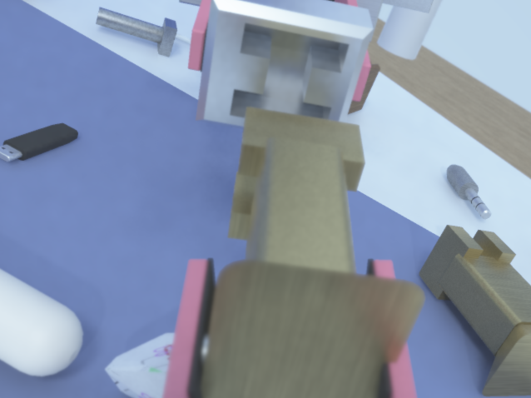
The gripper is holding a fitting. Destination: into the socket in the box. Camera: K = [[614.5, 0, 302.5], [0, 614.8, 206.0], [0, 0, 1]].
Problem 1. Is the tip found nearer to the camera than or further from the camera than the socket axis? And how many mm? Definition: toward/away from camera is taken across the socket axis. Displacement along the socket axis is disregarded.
10.4 mm further

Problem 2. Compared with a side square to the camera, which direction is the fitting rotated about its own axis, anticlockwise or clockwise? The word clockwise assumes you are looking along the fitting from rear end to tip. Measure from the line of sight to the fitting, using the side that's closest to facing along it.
Clockwise

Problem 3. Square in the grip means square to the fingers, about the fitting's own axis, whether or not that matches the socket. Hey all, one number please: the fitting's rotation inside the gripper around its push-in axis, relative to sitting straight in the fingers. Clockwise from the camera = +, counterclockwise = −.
10°

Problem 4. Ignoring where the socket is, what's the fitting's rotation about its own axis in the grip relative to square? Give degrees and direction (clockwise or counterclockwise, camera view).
10° clockwise
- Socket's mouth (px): [287, 81]
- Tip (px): [293, 159]
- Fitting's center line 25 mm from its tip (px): [293, 220]
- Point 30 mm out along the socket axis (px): [286, 137]
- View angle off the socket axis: 27 degrees
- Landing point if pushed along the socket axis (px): [293, 113]
